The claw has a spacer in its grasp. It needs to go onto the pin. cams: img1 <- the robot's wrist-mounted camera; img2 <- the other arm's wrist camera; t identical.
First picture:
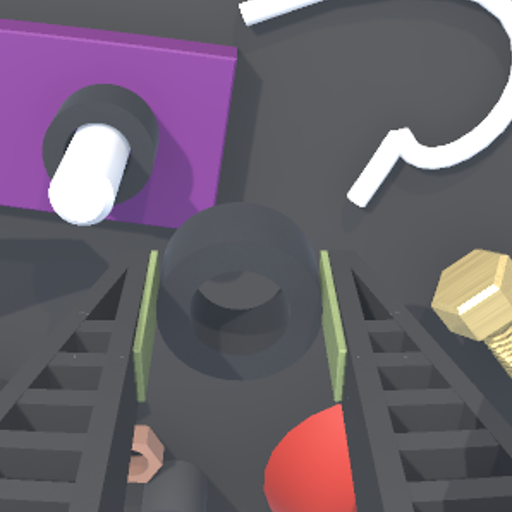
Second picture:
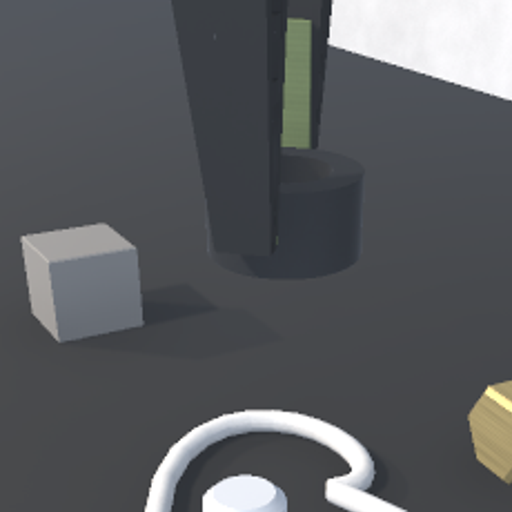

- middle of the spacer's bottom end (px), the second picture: (284, 251)
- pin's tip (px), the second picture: (244, 492)
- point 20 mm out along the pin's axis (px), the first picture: (63, 240)
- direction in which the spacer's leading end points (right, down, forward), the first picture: [0.00, -0.41, 0.91]
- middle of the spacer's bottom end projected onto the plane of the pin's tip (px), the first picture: (238, 200)
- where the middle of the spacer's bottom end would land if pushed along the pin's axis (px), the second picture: (284, 399)
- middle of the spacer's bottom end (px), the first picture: (239, 270)
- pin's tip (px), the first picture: (79, 199)
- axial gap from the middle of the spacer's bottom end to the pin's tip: 32.1 mm
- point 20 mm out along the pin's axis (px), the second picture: (241, 393)
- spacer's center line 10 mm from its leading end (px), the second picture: (284, 199)
